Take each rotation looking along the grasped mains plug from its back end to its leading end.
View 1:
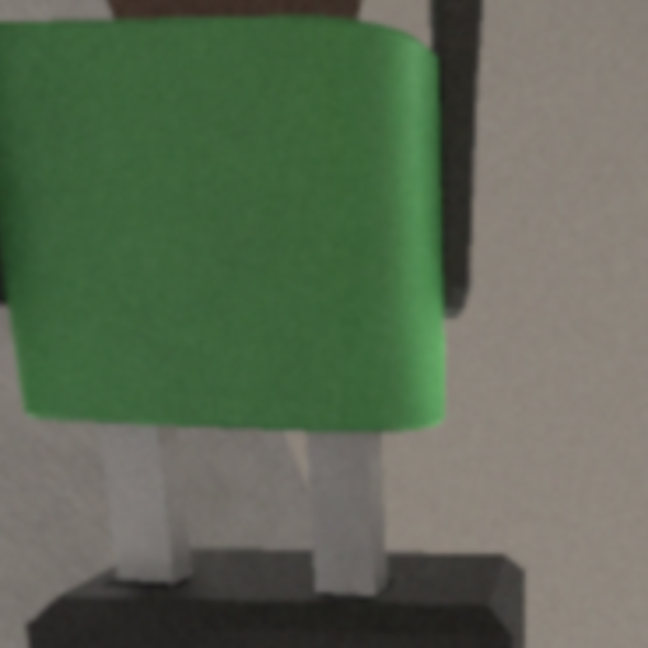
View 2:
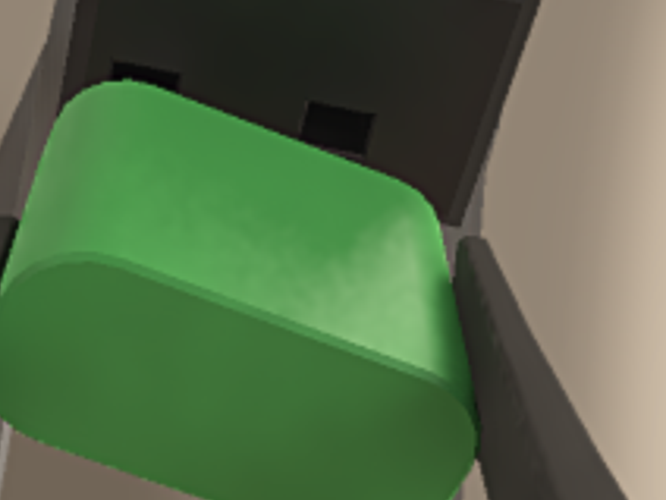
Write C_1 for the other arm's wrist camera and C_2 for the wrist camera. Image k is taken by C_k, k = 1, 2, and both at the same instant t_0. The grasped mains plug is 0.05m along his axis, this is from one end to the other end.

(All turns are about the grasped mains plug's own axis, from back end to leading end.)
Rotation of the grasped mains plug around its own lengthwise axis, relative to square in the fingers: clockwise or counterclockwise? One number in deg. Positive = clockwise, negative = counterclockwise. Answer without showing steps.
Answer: +21
